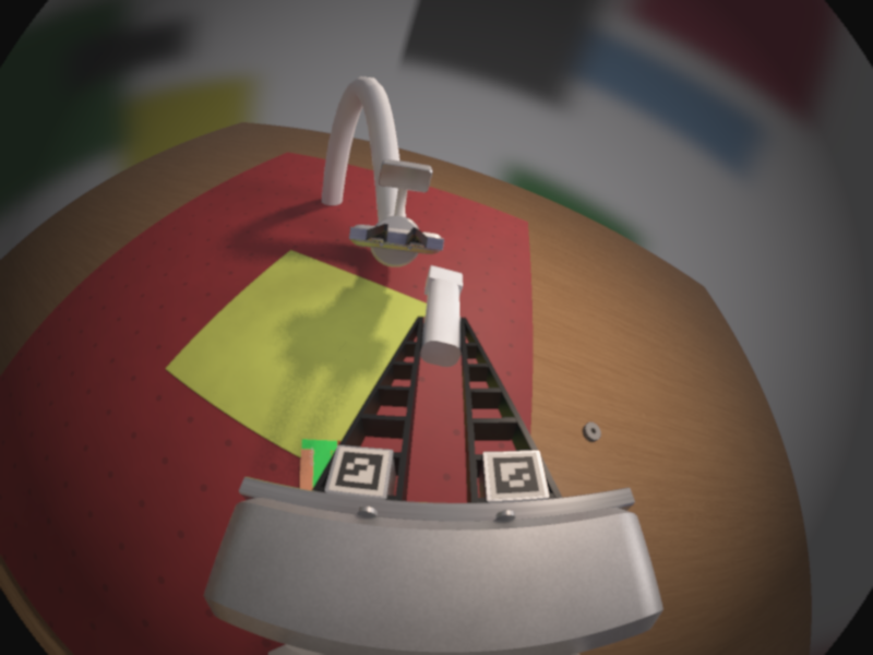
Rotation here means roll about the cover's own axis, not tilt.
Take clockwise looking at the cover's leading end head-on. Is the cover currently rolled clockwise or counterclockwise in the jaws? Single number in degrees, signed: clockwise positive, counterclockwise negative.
-14.6

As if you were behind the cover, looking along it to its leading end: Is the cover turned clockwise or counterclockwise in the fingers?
clockwise

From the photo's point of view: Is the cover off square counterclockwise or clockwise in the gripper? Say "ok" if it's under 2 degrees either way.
clockwise
